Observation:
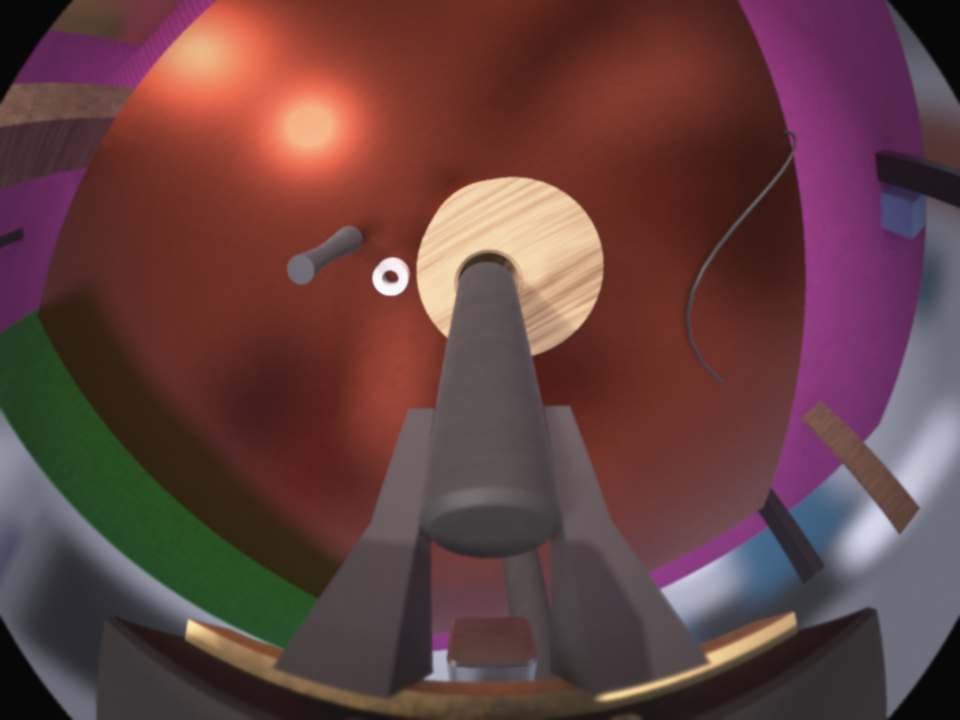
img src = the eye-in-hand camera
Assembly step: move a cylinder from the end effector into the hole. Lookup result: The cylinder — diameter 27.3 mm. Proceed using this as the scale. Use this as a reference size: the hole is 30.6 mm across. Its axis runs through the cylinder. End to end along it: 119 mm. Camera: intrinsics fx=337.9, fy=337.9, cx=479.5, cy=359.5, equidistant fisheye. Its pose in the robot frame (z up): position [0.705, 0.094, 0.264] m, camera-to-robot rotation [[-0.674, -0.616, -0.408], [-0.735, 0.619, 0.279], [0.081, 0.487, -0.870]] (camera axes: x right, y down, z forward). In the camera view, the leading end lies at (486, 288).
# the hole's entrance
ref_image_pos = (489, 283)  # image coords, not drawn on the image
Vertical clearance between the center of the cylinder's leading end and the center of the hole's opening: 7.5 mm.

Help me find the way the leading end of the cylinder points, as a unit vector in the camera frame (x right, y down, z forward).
[0.01, -0.56, 0.83]

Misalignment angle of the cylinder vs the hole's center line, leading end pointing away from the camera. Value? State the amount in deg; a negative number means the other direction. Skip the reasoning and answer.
-2.6

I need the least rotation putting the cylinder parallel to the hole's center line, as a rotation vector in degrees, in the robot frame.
[7, 0, 0]

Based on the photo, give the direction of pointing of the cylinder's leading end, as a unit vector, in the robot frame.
[0.00, -0.12, -0.99]

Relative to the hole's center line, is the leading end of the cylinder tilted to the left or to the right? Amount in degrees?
6.4° right

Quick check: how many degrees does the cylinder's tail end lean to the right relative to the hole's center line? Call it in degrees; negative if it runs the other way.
-6.4

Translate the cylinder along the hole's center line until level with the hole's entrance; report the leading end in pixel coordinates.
(485, 283)

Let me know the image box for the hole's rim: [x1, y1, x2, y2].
[458, 253, 519, 312]

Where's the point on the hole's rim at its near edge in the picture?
(478, 255)

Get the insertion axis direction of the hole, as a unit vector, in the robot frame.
[0.00, 0.00, -1.00]

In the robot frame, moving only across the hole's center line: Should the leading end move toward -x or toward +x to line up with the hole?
-x
